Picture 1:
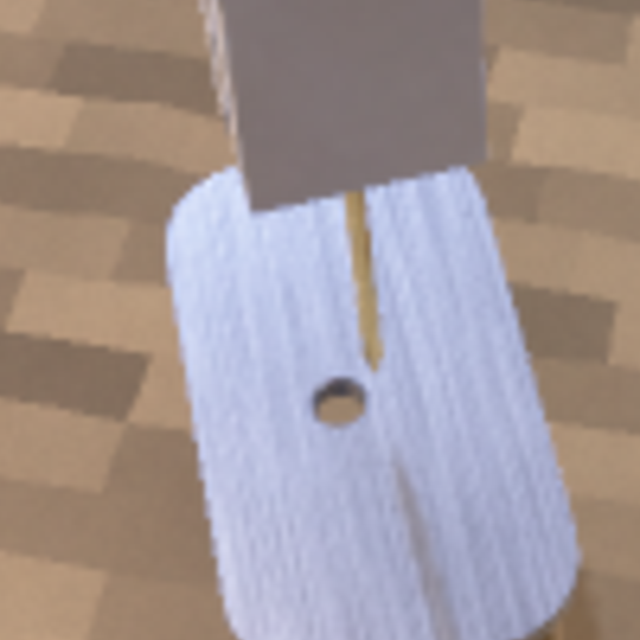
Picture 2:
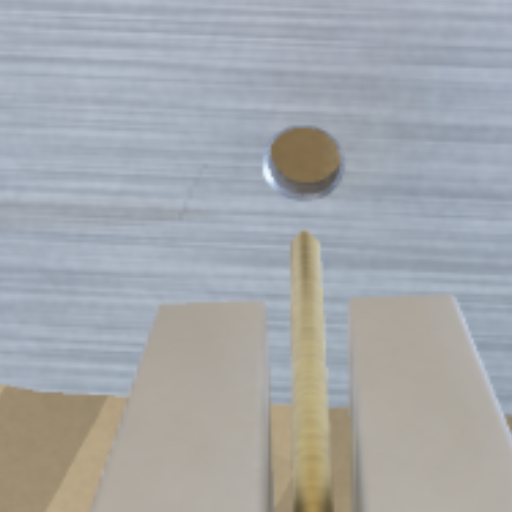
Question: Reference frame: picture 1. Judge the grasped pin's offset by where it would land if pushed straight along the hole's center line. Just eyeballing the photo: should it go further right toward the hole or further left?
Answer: It should go further left.

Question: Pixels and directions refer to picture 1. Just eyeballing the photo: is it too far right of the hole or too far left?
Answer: It's too far right.

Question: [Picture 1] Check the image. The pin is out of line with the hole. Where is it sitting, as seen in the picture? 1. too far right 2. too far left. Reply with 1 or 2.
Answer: 1

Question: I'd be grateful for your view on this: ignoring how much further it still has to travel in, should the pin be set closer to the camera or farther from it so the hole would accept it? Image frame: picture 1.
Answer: closer

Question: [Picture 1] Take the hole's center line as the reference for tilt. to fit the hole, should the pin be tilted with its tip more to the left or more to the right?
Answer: left

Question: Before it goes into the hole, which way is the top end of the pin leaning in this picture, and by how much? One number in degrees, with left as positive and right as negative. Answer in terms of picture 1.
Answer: 2°

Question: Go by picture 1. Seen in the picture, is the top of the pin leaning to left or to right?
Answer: left

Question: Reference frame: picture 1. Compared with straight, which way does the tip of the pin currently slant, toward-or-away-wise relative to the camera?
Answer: Toward the camera

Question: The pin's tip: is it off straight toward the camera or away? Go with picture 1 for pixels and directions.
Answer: Toward, by 5°.
